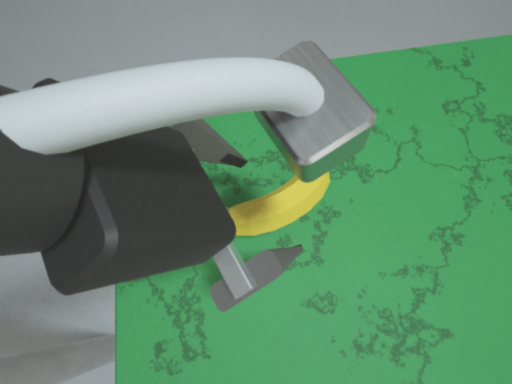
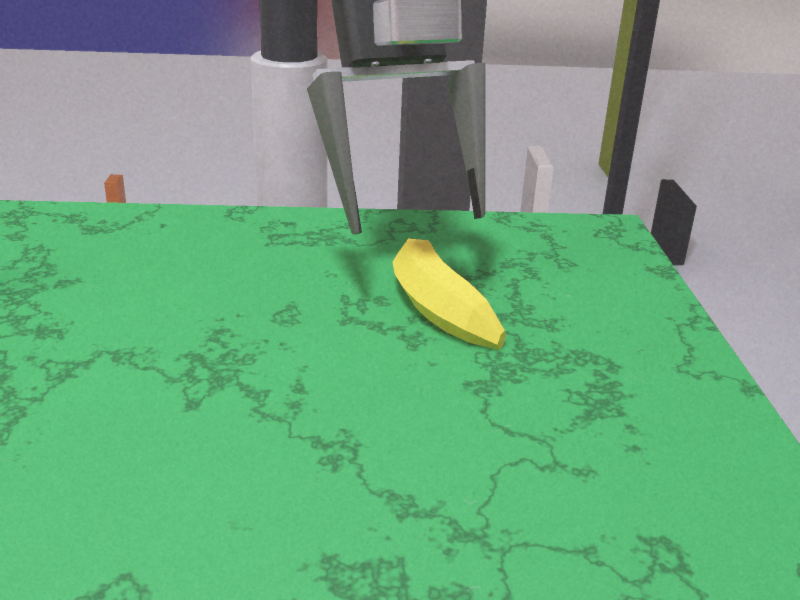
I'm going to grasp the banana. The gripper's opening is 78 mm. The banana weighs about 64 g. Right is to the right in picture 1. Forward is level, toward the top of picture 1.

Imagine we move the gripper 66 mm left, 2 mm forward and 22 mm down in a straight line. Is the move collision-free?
Yes.
